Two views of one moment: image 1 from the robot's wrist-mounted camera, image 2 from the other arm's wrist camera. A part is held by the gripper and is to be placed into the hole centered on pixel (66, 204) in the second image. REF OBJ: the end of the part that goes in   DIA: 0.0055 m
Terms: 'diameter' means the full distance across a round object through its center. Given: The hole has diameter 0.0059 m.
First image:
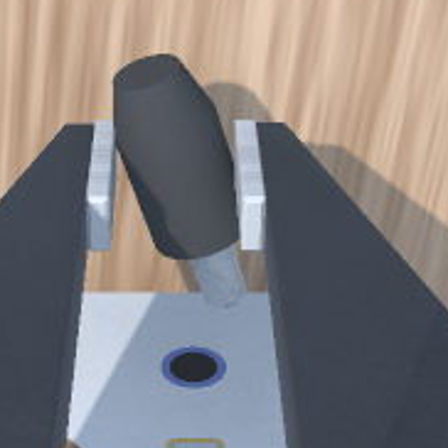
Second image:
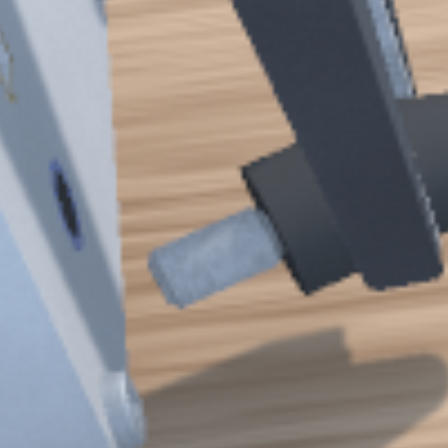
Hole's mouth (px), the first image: (193, 367)
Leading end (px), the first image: (227, 297)
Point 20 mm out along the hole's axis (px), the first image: (194, 228)
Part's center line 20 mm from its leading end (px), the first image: (180, 167)
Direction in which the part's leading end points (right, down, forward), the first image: [0.29, 0.83, 0.48]
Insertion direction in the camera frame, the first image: [0.00, 0.89, 0.46]
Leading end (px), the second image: (157, 283)
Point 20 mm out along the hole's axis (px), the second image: (296, 159)
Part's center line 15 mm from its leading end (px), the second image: (315, 213)
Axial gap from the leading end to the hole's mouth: 6 mm
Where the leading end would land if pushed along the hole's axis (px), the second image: (94, 296)
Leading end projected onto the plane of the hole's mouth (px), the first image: (226, 333)
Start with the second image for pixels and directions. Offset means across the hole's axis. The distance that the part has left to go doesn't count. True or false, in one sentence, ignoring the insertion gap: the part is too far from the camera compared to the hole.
True, it is too far from the camera.
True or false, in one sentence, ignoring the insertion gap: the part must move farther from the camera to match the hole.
False, it must not move farther from the camera.
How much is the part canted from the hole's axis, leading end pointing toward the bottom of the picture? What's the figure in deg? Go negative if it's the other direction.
12
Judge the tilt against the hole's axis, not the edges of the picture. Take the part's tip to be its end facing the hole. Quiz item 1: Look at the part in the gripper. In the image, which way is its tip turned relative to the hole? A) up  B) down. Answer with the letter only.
B
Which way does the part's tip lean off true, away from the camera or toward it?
Toward
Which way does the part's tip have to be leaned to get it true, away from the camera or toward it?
Away
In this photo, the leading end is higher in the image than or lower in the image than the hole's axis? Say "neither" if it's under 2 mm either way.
Lower
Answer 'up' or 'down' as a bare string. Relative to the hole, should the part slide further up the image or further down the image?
up
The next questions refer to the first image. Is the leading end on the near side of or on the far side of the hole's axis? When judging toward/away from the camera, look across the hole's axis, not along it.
Far side
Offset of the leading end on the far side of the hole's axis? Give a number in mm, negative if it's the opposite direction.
7
